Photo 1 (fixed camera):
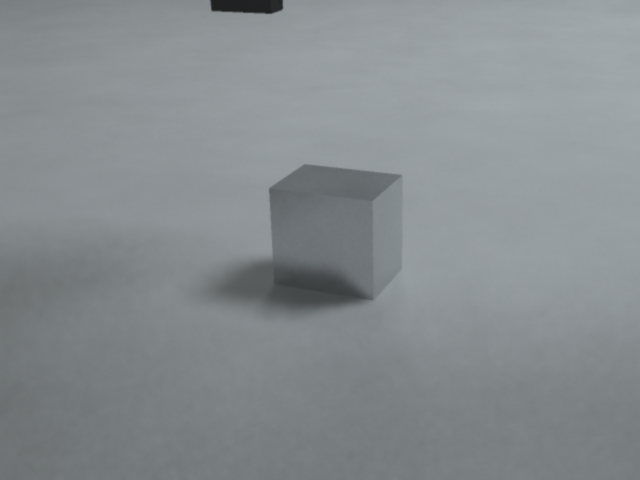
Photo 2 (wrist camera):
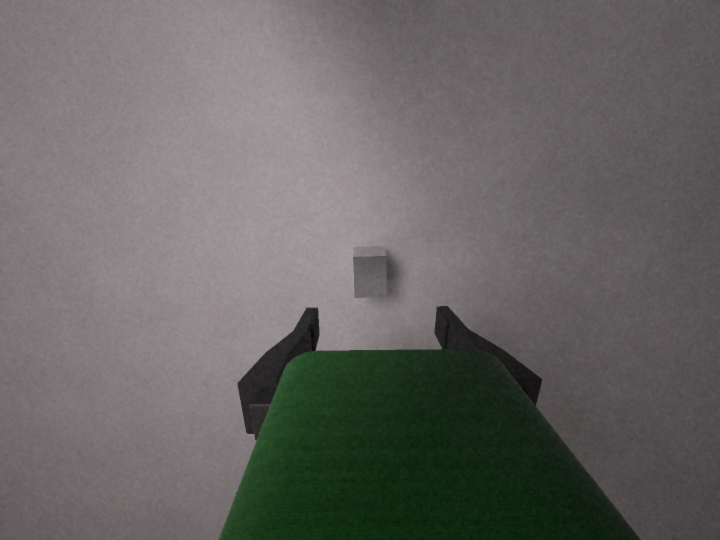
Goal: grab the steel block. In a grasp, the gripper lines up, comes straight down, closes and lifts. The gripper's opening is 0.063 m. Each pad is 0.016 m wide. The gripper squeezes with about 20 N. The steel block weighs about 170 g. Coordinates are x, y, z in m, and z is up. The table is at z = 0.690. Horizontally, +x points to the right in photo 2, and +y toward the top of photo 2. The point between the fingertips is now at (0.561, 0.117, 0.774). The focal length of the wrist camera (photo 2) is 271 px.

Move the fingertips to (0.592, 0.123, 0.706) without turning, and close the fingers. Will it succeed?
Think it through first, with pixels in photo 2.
Open fingertips: (370, 271) and (451, 270)
Their height above the table: 0.016 m
Way in: a finger hits the steel block at (370, 287).
Answer: No

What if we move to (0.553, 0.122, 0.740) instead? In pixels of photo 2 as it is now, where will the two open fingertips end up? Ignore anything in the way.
(313, 289) and (409, 288)

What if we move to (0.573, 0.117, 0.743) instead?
(342, 297) and (439, 296)

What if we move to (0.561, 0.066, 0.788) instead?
(319, 416) and (434, 415)

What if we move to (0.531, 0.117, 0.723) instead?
(285, 286) and (373, 285)

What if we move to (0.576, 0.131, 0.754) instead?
(347, 284) and (453, 283)

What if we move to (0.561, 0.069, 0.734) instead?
(329, 352) and (414, 351)

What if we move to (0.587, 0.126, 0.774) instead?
(367, 305) and (485, 304)

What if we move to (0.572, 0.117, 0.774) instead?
(338, 320) and (454, 319)
